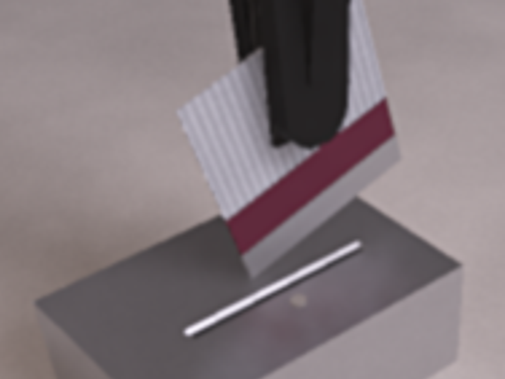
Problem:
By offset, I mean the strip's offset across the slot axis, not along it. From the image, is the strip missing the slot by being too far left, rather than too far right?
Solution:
No
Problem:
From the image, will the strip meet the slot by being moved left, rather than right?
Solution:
Yes
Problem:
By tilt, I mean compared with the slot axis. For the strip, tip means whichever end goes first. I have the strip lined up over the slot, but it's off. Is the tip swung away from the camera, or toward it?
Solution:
Away from the camera.
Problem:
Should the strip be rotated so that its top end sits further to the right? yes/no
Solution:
yes
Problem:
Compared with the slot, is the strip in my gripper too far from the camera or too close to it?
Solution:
It's too far from the camera.
